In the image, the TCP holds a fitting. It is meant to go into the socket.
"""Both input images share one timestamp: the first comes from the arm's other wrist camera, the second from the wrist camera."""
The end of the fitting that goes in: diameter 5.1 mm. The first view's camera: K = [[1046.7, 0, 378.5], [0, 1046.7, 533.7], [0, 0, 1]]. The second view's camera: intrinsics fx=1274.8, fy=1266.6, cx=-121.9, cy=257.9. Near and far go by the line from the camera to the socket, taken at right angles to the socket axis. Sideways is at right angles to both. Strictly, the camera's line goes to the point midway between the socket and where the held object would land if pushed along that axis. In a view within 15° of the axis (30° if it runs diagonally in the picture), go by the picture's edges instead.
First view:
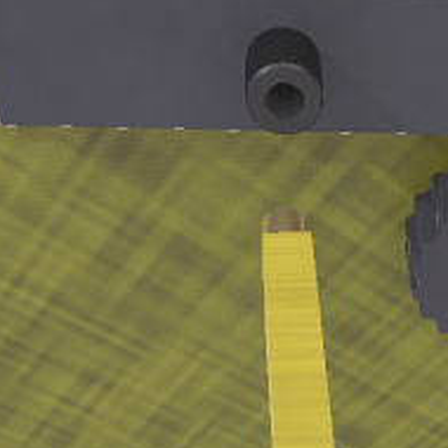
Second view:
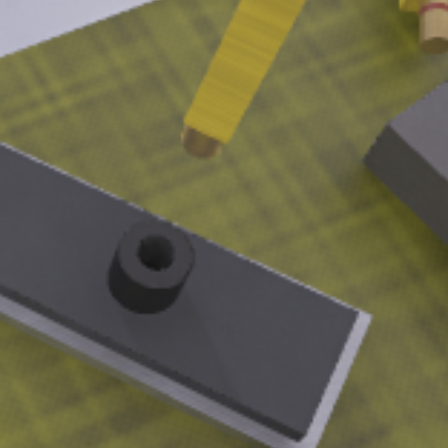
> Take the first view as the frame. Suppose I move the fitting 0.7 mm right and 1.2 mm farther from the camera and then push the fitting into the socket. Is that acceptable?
Not yet. Tilt the fitting's tail end 2 degrees farther from the camera, pivoting on its tip. Then make that move, and slide it straight in.
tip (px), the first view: (283, 223)
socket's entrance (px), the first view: (284, 101)
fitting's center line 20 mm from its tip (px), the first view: (291, 330)
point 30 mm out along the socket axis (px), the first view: (289, 237)
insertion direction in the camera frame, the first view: [-0.07, -0.81, 0.58]
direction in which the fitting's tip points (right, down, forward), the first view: [-0.10, -0.79, 0.61]
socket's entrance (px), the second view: (156, 252)
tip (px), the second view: (200, 142)
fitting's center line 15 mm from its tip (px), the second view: (236, 72)
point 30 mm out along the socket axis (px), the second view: (204, 146)
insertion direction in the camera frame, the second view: [0.00, 0.44, 0.90]
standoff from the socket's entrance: 28.8 mm
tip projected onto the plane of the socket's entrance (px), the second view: (155, 244)
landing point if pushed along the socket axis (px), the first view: (279, 93)
